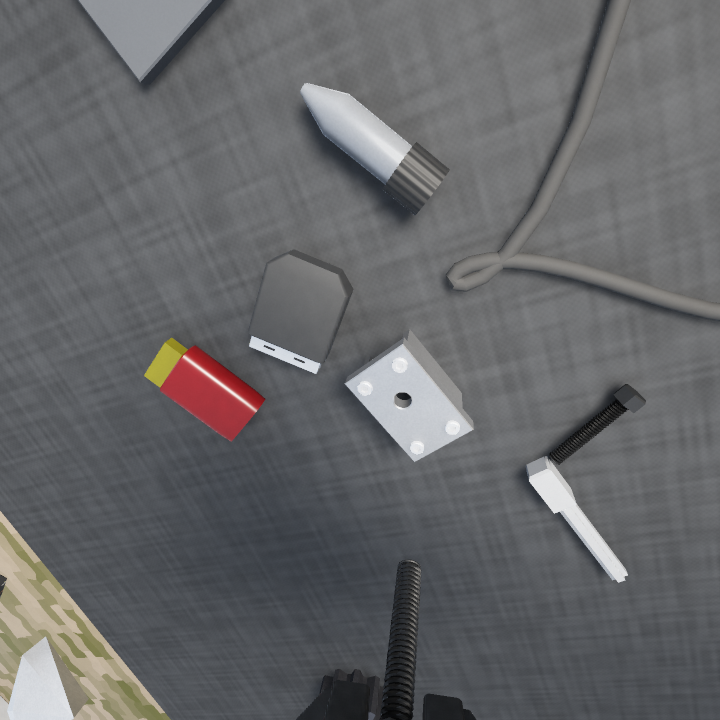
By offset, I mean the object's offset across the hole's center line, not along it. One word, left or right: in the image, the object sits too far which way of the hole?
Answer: right
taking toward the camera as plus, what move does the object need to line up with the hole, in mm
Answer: +7.8 mm
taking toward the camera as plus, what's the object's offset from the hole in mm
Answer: -7.8 mm
